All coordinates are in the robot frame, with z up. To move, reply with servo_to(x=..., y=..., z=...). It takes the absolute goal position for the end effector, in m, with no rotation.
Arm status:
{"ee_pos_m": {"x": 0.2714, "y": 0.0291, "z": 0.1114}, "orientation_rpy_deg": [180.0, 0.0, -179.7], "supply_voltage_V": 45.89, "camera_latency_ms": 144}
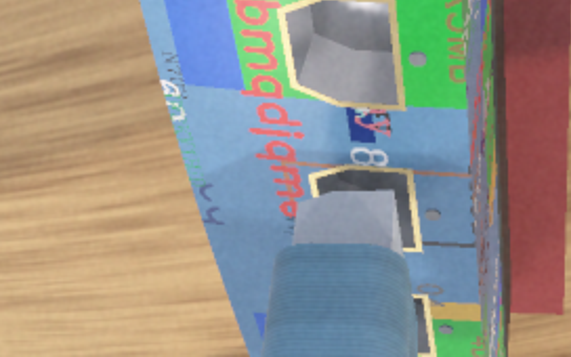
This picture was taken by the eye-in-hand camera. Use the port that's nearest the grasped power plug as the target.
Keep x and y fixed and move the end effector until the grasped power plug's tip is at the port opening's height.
servo_to(x=0.2714, y=0.0291, z=0.1036)
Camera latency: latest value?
144 ms
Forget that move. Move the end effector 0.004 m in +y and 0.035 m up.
servo_to(x=0.2714, y=0.0331, z=0.1464)
